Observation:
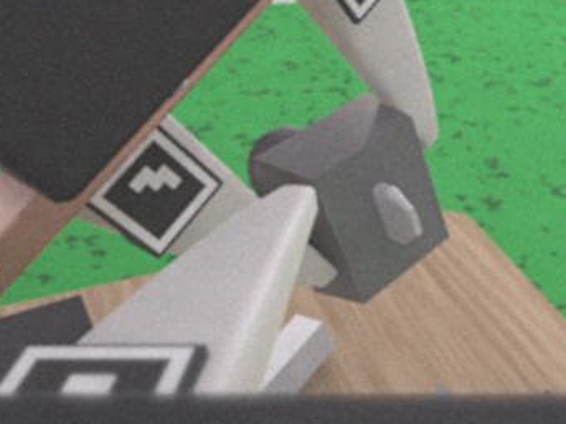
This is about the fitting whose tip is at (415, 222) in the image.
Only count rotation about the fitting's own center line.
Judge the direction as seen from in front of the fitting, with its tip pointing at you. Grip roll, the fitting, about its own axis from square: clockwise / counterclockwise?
clockwise
